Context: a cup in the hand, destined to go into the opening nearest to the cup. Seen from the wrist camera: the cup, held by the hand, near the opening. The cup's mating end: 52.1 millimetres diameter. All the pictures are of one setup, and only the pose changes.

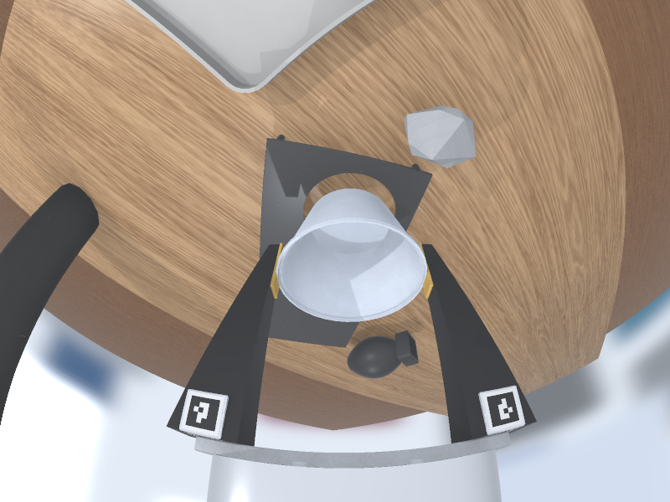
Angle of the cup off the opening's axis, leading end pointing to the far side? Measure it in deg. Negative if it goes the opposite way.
0
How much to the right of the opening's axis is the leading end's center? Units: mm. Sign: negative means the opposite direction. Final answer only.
0
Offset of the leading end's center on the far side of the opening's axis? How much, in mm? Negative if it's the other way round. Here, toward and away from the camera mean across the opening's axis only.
0
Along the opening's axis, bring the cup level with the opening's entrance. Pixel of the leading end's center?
[349, 214]
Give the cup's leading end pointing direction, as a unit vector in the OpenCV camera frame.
[0.01, -0.70, 0.71]

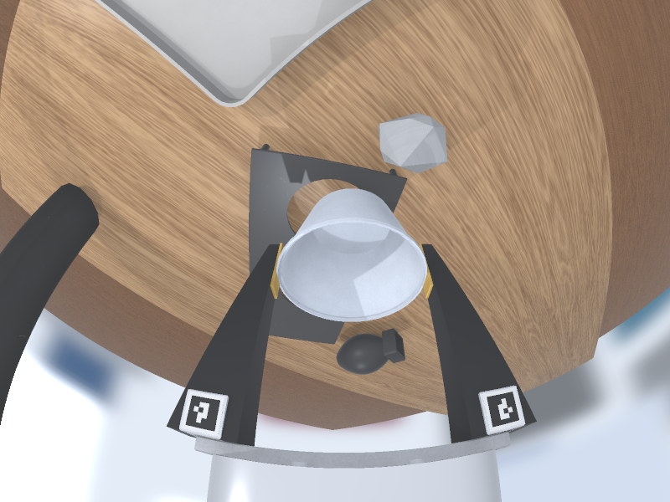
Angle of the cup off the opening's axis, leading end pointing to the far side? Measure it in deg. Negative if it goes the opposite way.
0
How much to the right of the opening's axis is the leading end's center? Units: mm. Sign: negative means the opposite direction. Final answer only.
14
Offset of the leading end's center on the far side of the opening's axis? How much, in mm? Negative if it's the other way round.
-9
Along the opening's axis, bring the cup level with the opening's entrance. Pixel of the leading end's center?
[350, 206]
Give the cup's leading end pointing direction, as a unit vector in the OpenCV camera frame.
[0.03, -0.70, 0.71]

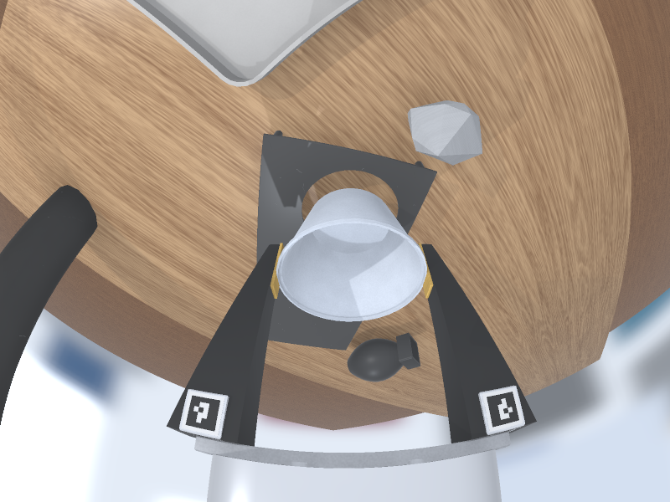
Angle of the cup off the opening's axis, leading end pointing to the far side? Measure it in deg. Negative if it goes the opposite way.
-1
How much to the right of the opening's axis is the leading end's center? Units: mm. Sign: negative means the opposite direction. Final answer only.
0
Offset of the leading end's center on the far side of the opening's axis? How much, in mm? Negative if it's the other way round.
5
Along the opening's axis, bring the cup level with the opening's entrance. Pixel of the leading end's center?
[350, 219]
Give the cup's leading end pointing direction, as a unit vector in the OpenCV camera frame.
[0.02, -0.71, 0.70]

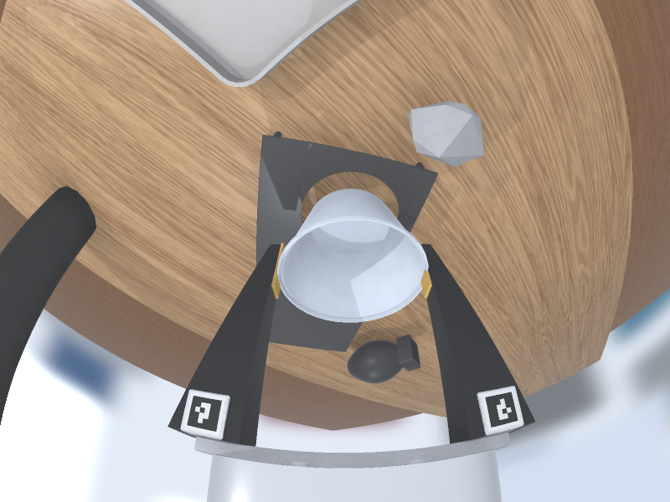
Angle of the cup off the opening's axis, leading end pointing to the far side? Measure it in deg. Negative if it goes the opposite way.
1
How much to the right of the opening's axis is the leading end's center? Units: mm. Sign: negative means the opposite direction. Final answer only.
0
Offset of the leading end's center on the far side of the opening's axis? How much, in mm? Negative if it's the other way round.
5
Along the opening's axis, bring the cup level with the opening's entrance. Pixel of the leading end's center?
[349, 222]
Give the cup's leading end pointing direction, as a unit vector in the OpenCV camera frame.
[0.00, -0.69, 0.72]

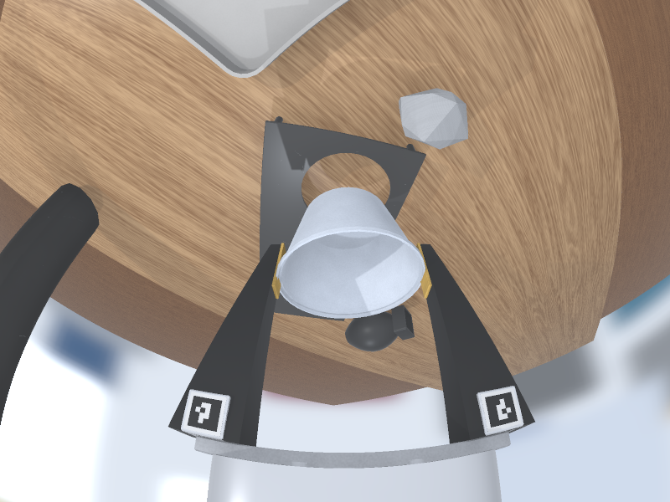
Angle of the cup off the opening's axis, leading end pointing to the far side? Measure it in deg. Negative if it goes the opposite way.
0
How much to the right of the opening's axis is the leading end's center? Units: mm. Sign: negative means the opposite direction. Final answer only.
0
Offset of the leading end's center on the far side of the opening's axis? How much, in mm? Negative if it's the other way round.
4
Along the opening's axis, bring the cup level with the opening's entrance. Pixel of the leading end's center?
[345, 196]
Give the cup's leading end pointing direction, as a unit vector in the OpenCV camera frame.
[-0.04, -0.77, 0.64]
